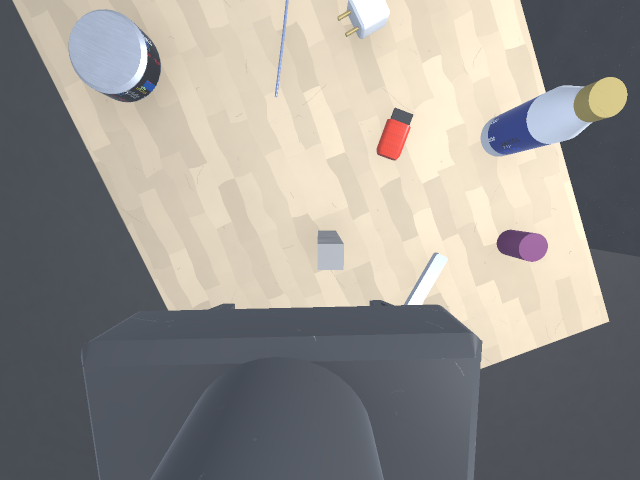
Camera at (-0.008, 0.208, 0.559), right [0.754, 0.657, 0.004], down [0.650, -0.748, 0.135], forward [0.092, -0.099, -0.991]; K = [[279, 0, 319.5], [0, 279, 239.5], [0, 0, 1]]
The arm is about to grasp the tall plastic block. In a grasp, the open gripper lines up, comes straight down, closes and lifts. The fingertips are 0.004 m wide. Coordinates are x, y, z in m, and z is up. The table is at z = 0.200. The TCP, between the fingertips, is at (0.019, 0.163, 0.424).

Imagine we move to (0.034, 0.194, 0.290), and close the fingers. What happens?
It's held firmly, and lifts cleanly.
